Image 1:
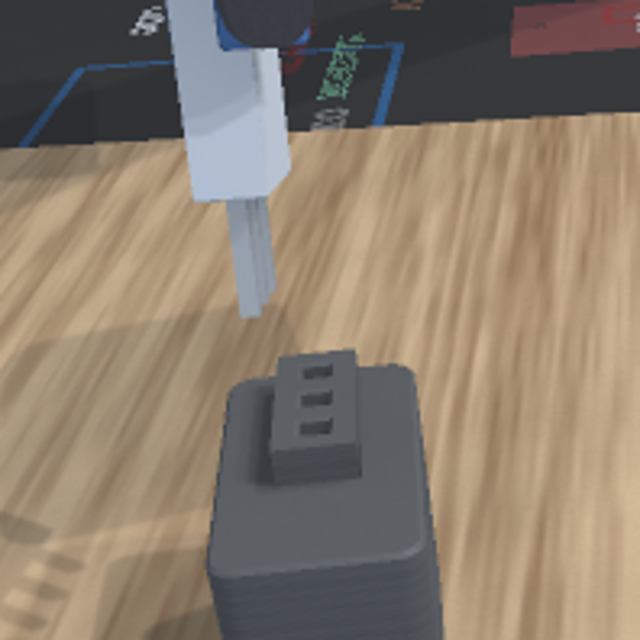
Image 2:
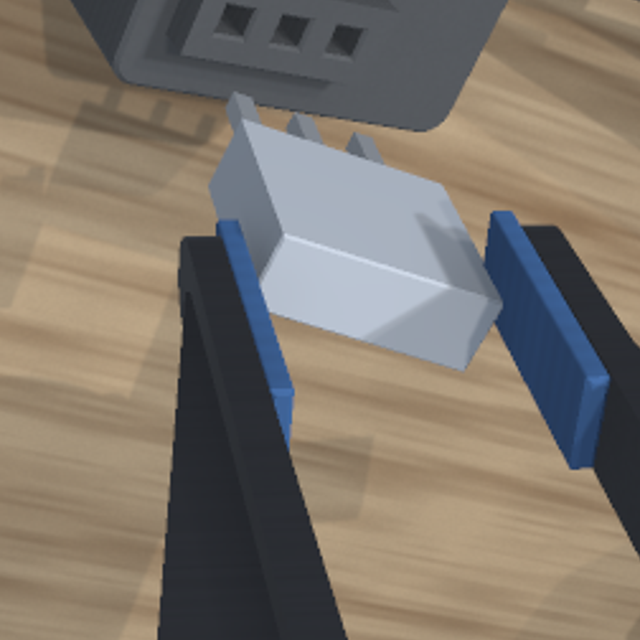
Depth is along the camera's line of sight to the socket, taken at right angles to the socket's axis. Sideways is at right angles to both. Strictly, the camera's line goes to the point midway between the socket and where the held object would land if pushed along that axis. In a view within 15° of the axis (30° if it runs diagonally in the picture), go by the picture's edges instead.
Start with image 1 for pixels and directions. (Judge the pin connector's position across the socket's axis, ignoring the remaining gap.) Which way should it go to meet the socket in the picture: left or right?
Right

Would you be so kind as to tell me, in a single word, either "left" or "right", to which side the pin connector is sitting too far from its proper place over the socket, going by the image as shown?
left

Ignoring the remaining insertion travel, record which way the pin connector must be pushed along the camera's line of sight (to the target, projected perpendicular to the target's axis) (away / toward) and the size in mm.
Toward, 3.1 mm

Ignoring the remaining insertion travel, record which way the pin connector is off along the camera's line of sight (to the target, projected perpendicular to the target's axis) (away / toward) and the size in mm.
Away, 3.1 mm

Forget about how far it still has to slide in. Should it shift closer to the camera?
Yes

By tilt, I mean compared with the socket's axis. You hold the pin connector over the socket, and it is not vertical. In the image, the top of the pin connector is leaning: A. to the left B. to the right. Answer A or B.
B

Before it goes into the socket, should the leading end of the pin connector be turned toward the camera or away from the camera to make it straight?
away
